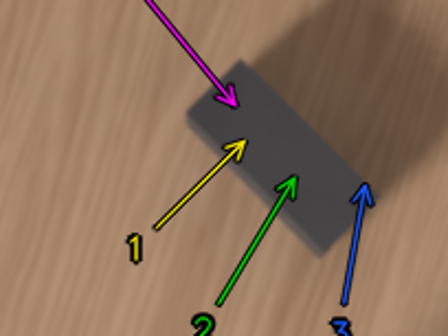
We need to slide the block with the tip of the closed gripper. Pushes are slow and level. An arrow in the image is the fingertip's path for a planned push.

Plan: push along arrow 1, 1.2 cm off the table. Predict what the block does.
It slides, and turns clockwise by about 25° (seen from above).
